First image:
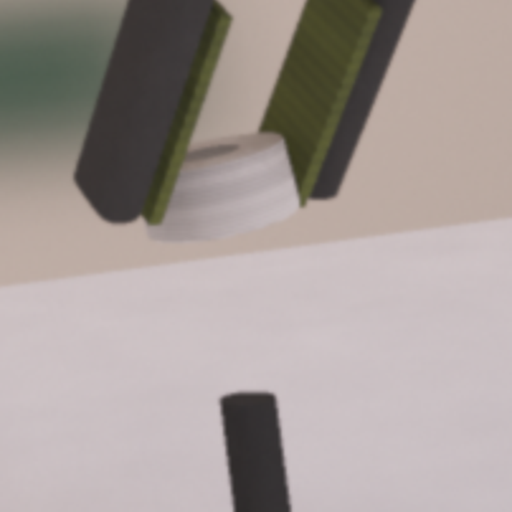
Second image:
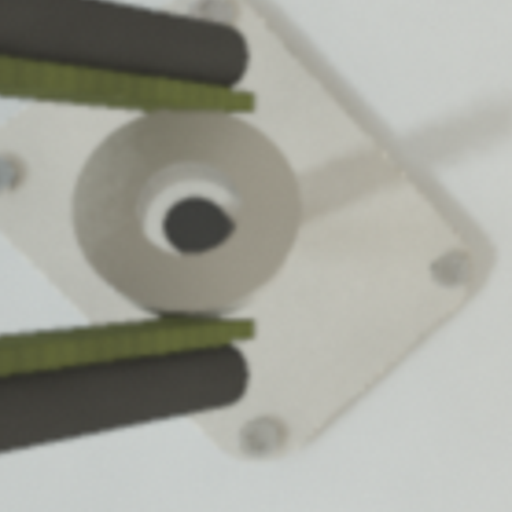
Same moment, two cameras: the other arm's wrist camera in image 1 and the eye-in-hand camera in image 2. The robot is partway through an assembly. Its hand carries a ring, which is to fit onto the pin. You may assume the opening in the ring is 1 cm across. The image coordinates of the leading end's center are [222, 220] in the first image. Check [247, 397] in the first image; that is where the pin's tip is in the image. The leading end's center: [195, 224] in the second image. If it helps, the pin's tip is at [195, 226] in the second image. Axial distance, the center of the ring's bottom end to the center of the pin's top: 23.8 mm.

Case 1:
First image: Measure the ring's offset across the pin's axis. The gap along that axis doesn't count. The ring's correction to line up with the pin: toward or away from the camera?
Toward

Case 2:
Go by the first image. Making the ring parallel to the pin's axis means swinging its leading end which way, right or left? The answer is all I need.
Left

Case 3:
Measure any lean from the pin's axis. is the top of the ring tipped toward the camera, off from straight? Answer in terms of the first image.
yes

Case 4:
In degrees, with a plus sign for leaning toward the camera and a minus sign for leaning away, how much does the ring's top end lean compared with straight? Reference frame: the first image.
+5°
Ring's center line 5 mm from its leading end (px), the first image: [214, 185]
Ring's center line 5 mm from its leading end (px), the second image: [192, 216]
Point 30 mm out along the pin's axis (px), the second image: [179, 217]
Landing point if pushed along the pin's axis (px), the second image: [205, 229]
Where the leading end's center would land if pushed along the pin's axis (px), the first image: [245, 395]

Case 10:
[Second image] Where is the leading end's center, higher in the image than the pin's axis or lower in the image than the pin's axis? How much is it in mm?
0 mm

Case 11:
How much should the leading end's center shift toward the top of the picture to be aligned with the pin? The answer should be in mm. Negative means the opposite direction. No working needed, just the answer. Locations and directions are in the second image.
0
